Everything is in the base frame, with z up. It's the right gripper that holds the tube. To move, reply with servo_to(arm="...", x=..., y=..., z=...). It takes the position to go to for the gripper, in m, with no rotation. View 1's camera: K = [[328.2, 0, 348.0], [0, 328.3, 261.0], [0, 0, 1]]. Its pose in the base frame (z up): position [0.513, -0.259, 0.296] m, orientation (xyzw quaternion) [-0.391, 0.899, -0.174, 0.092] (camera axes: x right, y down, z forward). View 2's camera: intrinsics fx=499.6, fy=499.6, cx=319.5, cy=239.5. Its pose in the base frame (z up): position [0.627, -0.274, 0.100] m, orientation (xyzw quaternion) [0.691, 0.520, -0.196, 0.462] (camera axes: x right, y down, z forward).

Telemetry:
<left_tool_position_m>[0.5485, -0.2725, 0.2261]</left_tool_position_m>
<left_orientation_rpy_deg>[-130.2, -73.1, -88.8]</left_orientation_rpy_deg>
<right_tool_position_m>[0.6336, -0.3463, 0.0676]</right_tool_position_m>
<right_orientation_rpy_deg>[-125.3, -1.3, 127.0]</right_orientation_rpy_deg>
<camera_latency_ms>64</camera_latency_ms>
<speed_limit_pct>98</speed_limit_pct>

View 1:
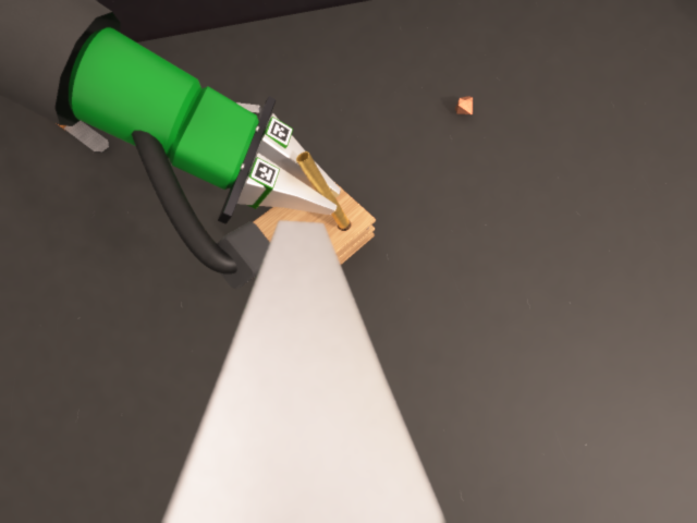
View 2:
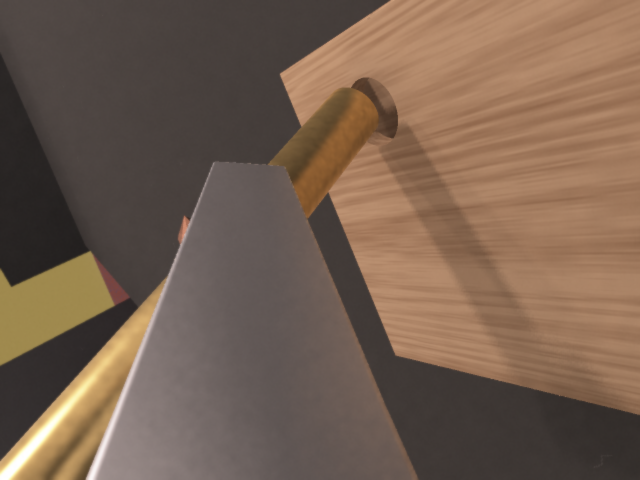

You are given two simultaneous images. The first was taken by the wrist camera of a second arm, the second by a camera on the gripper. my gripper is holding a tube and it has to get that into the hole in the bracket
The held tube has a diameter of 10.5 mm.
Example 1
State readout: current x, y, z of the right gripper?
[0.6336, -0.3463, 0.0676]
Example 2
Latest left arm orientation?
[-130.2, -73.1, -88.8]
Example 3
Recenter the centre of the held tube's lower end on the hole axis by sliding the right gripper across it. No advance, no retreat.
servo_to(arm="right", x=0.6350, y=-0.3474, z=0.0676)
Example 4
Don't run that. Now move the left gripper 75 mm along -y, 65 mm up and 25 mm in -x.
servo_to(arm="left", x=0.5235, y=-0.3475, z=0.2911)
